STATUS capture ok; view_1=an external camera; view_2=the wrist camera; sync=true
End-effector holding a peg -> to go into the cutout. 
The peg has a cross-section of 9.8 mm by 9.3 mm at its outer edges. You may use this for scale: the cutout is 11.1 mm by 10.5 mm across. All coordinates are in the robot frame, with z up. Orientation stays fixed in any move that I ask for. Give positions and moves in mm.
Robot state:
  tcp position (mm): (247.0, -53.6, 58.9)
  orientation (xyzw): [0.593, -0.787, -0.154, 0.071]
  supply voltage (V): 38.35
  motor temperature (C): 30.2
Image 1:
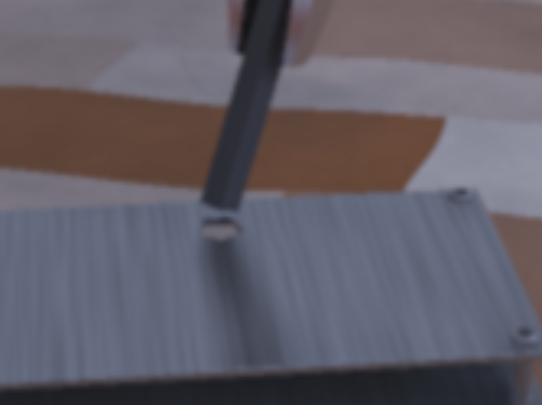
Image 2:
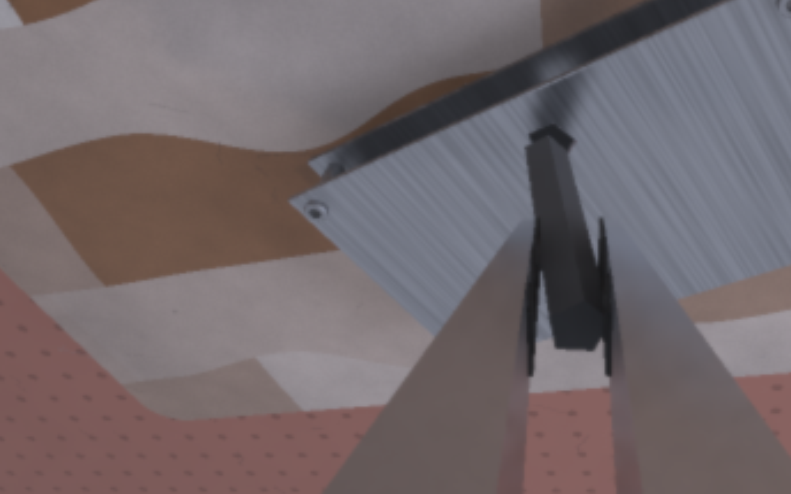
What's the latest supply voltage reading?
38.35 V

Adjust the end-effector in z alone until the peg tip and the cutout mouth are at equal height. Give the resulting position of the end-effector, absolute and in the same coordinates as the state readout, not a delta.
(247.0, -53.6, 53.3)
